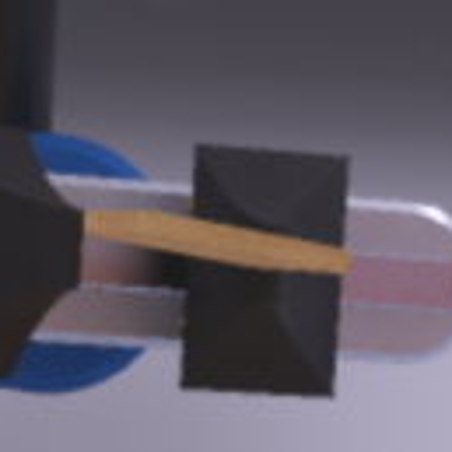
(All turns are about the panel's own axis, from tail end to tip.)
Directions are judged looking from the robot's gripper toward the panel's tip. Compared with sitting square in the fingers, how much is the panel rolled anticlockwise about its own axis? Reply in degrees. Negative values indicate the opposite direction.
+7
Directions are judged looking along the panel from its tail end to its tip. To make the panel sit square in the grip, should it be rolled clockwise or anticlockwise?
clockwise
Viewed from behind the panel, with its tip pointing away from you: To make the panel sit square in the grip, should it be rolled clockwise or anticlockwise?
clockwise
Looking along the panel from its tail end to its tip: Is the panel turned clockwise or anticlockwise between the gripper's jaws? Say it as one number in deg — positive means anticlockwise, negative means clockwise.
+7
